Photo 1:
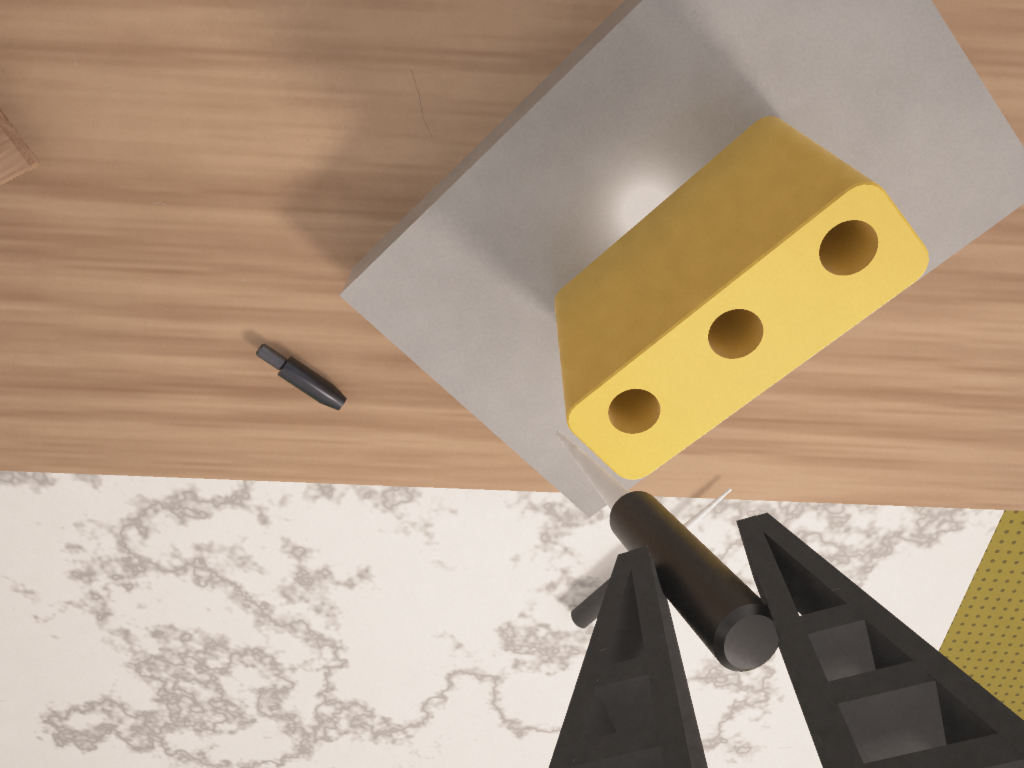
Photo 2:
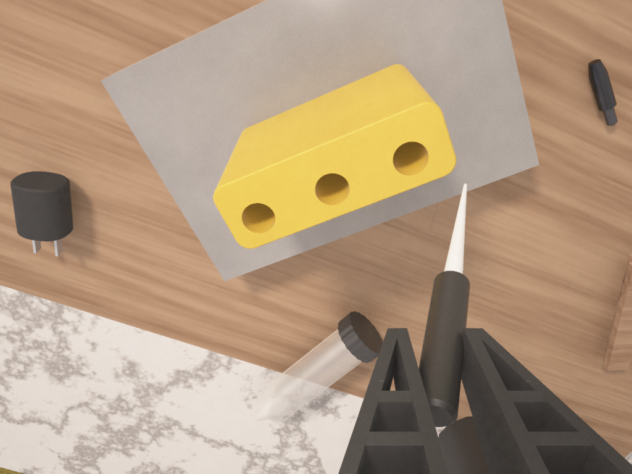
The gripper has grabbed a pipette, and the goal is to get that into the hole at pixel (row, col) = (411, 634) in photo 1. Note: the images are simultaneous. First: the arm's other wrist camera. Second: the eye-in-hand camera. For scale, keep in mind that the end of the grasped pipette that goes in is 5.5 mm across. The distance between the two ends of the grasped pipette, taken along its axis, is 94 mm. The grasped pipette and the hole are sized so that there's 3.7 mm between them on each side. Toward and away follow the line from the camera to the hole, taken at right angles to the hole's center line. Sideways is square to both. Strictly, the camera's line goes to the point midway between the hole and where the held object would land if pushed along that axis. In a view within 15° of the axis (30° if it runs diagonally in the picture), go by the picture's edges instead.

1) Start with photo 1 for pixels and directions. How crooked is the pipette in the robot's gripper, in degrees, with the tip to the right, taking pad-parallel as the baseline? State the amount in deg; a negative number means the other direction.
-17
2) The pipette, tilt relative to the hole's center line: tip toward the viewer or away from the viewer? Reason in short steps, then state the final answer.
Tip at [557, 432]
50 mm back along its center line: [630, 511]
If it were straight, that would be at [569, 577]
The difference has a component of 45.6 px toward the viewer
At about 4.32 px/mm, that's 45.6 / 4.32 = 10.6 mm
Its rear end leans asin(10.6 / 50) = 12° that way, so its tip points away from the viewer
Answer: away
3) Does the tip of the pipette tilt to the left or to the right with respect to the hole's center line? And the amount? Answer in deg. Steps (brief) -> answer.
Tip at [557, 432]
50 mm back along its center line: [630, 511]
If it were straight, that would be at [569, 577]
The difference has a component of 71.3 px to the right
At about 5.53 px/mm, that's 71.3 / 5.53 = 12.9 mm
Its rear end leans asin(12.9 / 50) = 15° that way, so its tip points to the left
Answer: 15 degrees left
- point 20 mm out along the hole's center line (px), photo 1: [645, 456]
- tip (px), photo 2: [465, 185]
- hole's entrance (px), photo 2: [410, 158]
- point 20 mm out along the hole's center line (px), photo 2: [420, 179]
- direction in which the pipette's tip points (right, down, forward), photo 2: [0.29, -0.60, 0.75]
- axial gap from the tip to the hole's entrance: 9.3 mm
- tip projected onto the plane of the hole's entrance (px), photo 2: [458, 175]
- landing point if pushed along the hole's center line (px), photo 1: [555, 412]
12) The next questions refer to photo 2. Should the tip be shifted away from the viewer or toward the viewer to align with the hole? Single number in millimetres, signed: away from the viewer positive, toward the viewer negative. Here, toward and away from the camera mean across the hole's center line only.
-15.3
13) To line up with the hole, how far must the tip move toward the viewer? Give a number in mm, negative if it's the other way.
15.3
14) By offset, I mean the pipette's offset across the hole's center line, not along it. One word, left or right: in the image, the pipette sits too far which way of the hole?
right
